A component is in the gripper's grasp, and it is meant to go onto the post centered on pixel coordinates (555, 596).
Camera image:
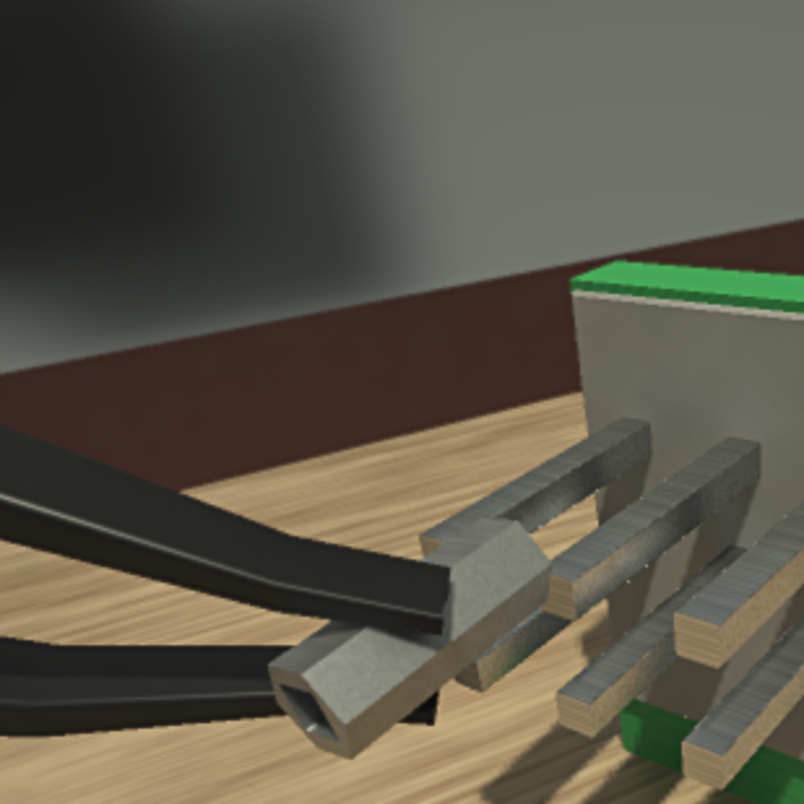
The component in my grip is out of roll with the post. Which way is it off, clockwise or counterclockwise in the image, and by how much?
Counterclockwise, by 11°.
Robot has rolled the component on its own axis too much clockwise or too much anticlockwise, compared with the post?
anticlockwise
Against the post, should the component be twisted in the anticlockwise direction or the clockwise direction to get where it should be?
clockwise
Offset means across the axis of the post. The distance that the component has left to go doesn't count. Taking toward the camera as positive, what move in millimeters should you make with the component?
-6 mm
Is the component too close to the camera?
Yes.
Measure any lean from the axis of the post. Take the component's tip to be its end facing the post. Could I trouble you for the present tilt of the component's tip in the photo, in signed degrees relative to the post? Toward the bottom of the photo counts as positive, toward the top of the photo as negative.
-2°
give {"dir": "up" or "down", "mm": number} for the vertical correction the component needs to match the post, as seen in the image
{"dir": "down", "mm": 10}
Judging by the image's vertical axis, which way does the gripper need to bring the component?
Down
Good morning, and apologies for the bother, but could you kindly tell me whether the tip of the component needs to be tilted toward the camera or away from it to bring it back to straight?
Away
